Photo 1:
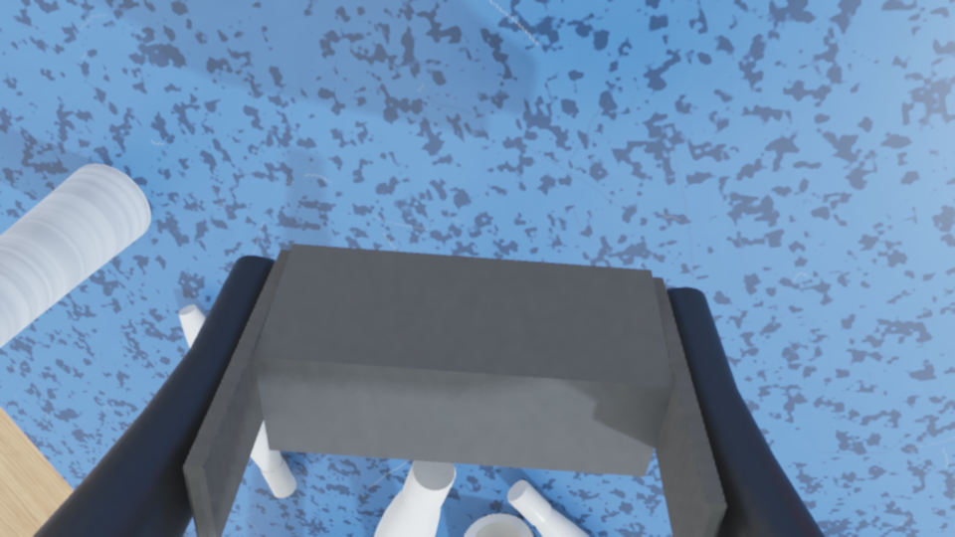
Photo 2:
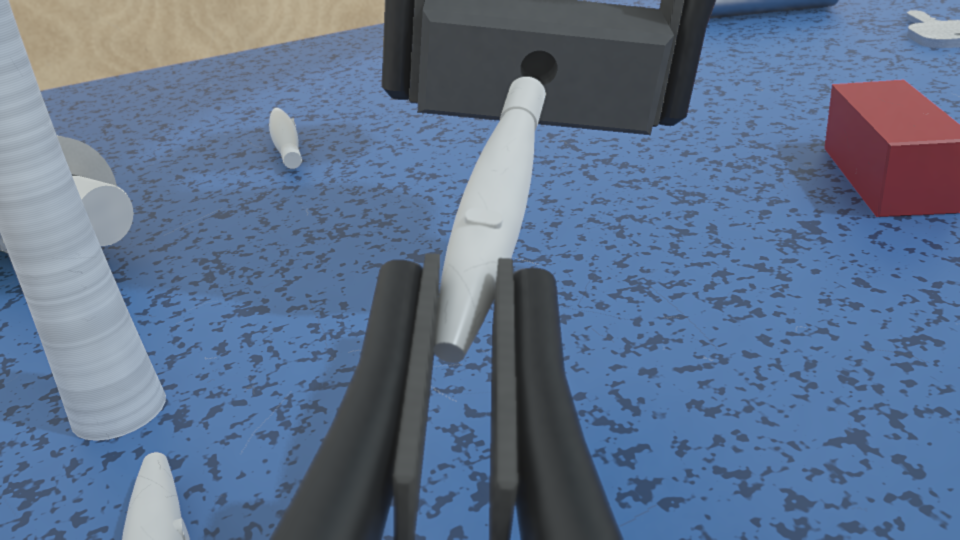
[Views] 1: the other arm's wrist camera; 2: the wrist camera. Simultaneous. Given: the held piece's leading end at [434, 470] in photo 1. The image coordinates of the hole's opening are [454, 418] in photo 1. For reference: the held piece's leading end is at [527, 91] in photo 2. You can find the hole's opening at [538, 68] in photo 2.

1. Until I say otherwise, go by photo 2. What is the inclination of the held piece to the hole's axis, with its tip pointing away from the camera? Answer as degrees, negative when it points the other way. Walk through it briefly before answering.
Tip at [527, 91]
50 mm back along its center line: [453, 337]
If it were straight, that would be at [540, 273]
The difference has a component of 66.7 px away from the camera
At about 7.38 px/mm, that's 66.7 / 7.38 = 9.0 mm
Its tail end leans asin(9.0 / 50) = 10° that way, so its tip points toward the camera
Final answer: -10
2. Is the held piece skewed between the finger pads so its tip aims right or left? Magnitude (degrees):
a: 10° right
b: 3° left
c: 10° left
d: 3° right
a
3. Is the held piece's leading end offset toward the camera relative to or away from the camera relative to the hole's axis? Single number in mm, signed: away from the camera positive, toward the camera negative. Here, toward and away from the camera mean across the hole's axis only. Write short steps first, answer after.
Photo 2: tip at [527, 91], hole at [538, 68]
Photo 1: tip at [434, 470], hole at [454, 418]
Let g be the gap along the axis, d the offset away from photo 2's camera, and s the offset to the right in photo 2
s ≈ -2.1 mm
In photo 2 it looks 3.2 mm out along the axis: 0.35 g + 0.94 d + 0.02 s = 3.2
In photo 1 it looks 6.5 mm out along the axis: 0.64 g - 0.75 d + 0.17 s = 6.5
Solving: g = 10.3 mm, d = -0.4 mm
Final answer: -0.4
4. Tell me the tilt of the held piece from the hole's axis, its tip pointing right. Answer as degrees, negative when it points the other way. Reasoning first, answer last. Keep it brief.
Tip at [527, 91]
50 mm back along its center line: [453, 337]
If it were straight, that would be at [540, 273]
The difference has a component of 96.3 px left
At about 9.15 px/mm, that's 96.3 / 9.15 = 10.5 mm
Its tail end leans asin(10.5 / 50) = 12° that way, so its tip points right
Final answer: +12
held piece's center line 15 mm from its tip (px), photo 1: [415, 511]
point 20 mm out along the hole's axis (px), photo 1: [448, 515]
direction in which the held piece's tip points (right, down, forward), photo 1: [0.22, -0.58, -0.78]
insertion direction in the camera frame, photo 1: [0.06, -0.77, -0.64]
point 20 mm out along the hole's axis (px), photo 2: [544, 117]
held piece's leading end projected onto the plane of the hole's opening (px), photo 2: [526, 67]
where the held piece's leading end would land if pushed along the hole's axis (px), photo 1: [436, 416]
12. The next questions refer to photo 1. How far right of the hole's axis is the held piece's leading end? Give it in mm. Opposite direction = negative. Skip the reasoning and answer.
-2.1
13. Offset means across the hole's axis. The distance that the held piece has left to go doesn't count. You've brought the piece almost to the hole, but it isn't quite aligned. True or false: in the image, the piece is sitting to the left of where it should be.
True
